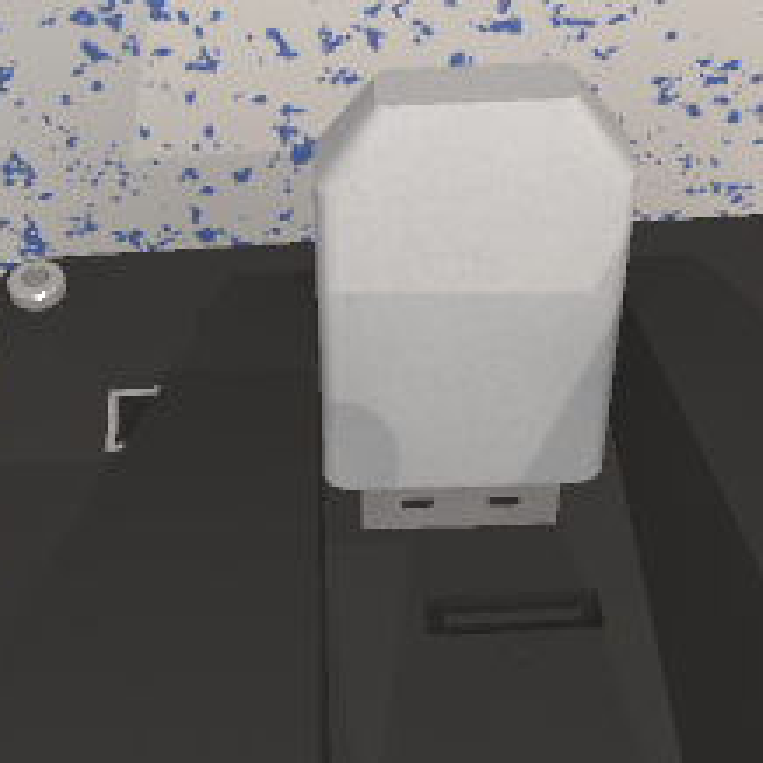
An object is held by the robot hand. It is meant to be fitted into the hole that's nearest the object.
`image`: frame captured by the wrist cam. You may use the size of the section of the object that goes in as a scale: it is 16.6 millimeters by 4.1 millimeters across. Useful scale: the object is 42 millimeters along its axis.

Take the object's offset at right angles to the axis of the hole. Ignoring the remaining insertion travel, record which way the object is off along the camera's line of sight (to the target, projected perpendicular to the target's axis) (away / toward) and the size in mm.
Toward, 4.3 mm

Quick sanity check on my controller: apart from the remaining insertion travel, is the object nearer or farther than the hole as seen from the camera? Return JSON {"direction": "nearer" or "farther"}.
{"direction": "nearer"}

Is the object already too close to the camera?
Yes

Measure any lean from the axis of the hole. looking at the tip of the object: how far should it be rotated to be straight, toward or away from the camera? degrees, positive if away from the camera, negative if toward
+7°

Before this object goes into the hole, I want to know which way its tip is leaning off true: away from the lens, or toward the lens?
Toward the lens

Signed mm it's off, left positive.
5.9 mm
